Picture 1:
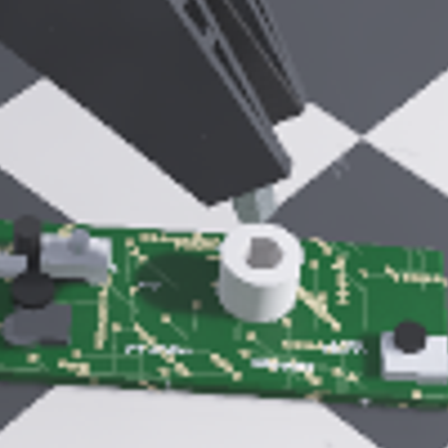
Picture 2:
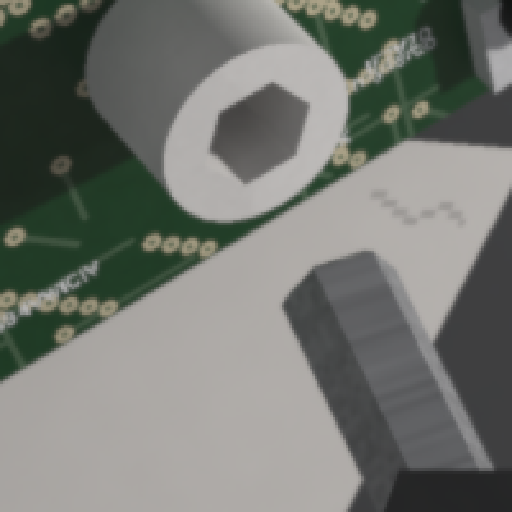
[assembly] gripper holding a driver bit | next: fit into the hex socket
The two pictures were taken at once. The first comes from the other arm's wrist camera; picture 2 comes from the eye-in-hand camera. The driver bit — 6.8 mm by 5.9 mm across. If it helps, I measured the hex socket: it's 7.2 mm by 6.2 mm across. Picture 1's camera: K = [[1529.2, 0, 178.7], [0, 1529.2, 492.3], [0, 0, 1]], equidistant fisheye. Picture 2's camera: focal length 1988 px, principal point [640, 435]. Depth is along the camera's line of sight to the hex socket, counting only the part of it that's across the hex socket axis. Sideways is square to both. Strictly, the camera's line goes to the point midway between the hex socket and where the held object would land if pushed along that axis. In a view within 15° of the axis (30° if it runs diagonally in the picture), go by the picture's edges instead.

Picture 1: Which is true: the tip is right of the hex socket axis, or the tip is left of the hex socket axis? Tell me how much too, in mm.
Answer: 2.0 mm left
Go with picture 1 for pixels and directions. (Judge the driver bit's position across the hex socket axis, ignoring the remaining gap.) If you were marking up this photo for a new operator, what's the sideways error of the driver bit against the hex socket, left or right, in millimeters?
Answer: Left, 2.0 mm
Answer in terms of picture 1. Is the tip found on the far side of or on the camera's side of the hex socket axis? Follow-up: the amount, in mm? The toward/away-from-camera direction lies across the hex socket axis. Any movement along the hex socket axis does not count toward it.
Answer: 1.3 mm to the camera's side
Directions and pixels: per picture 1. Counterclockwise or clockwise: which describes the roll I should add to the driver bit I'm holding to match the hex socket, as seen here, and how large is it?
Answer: Counterclockwise, 10°.
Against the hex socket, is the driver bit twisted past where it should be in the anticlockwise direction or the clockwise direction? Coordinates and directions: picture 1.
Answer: clockwise
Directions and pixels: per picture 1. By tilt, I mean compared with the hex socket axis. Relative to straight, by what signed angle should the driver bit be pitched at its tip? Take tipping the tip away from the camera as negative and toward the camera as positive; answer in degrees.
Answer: +17°
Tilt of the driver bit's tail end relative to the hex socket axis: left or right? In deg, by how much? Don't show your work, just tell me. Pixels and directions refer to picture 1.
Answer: 10° left
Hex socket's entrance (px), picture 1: [262, 253]
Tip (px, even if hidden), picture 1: [254, 207]
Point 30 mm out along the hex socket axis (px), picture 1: [283, 111]
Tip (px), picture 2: [335, 280]
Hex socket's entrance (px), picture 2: [258, 134]
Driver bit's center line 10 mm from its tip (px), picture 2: [409, 434]
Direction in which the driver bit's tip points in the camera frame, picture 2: [-0.44, -0.85, 0.29]
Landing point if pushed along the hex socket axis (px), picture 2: [231, 165]
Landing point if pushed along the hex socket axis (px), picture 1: [247, 257]
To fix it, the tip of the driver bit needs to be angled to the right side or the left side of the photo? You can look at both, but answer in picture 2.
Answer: It needs to be angled to the left side.
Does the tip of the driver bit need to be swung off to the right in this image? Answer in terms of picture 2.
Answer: No.
